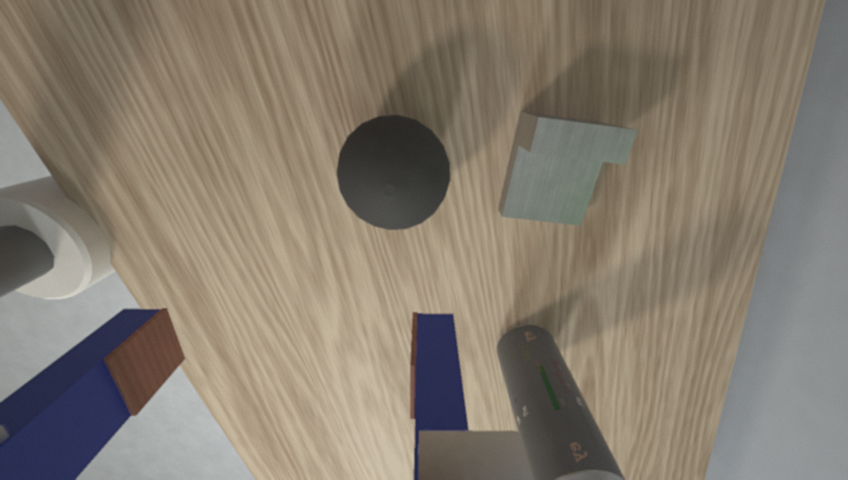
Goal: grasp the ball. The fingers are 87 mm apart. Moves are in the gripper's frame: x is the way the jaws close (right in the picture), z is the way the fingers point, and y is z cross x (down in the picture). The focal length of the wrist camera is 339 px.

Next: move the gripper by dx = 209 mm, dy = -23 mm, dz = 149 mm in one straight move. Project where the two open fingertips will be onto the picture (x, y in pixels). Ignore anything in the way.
[581, 179] and [696, 181]

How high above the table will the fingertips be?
-3 mm

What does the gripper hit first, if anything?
The stepped solid steel block
